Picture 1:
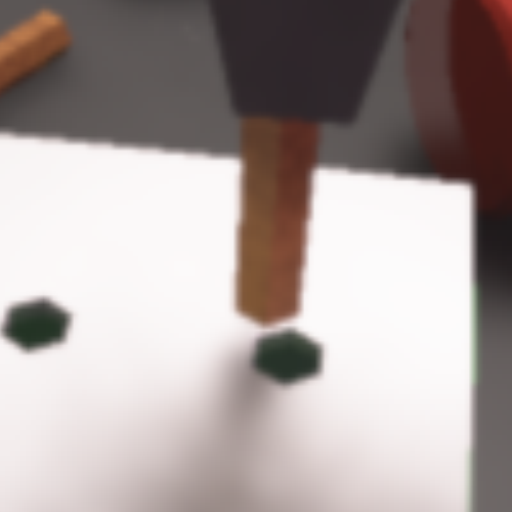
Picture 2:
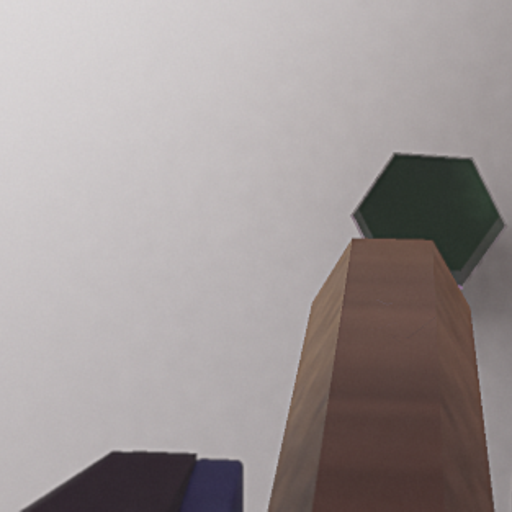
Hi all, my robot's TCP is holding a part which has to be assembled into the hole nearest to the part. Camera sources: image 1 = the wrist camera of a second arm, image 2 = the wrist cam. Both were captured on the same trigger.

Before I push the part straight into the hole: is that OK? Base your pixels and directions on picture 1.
Not yet. Turn the part 3 deg clockwise, as seen from its tail end. Shift the part 3.9 mm to the right and 2.8 mm toward the viewer. Then slide it straight in.
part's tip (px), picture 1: [267, 301]
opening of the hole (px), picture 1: [288, 355]
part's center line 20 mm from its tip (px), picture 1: [275, 201]
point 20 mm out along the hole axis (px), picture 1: [298, 262]
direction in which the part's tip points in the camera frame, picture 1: [0.03, 0.74, 0.67]
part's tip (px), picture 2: [390, 304]
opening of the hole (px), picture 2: [428, 221]
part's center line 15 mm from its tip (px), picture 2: [387, 385]
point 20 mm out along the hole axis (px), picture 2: [432, 308]
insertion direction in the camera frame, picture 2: [0.06, -0.17, 0.98]
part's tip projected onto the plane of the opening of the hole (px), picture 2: [392, 267]
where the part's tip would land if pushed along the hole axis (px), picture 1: [264, 339]
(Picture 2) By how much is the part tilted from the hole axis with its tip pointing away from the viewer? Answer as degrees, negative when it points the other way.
0
